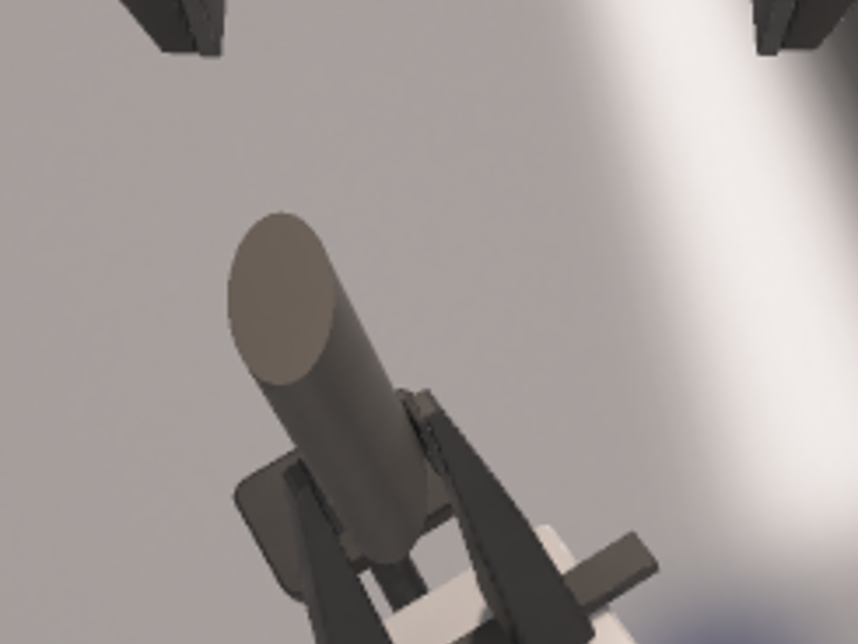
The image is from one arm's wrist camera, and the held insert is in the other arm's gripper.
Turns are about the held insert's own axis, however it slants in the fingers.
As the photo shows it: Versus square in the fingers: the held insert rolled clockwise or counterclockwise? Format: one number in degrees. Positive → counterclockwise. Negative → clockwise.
-19

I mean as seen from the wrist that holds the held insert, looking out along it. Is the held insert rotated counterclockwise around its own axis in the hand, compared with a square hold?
yes
